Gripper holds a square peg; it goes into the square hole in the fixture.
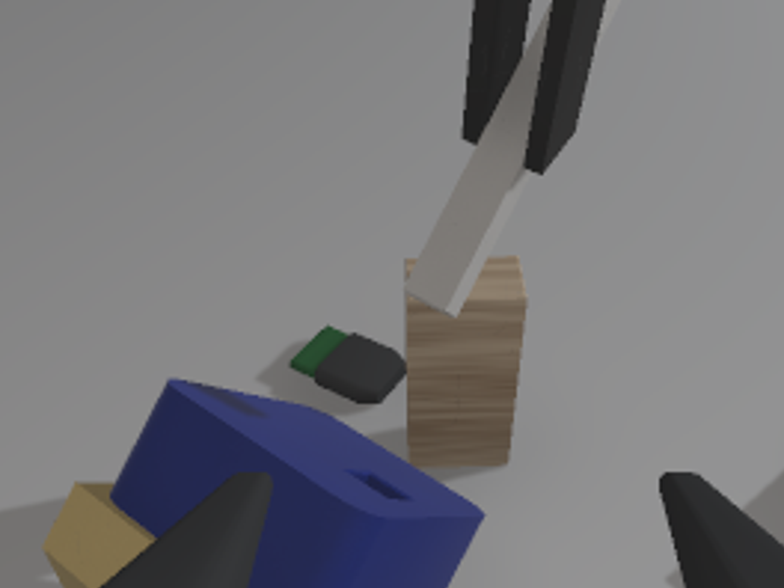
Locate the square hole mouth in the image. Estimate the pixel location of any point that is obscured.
[379, 484]
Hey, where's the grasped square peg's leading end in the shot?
[428, 305]
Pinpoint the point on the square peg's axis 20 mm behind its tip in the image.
[473, 220]
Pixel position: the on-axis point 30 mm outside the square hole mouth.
[447, 353]
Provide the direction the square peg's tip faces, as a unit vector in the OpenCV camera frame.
[-0.46, 0.89, 0.01]
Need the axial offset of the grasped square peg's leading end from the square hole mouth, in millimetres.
36.7 mm
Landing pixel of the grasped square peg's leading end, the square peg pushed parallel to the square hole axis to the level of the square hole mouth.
[347, 462]
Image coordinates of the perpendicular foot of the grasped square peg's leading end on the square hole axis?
[463, 323]
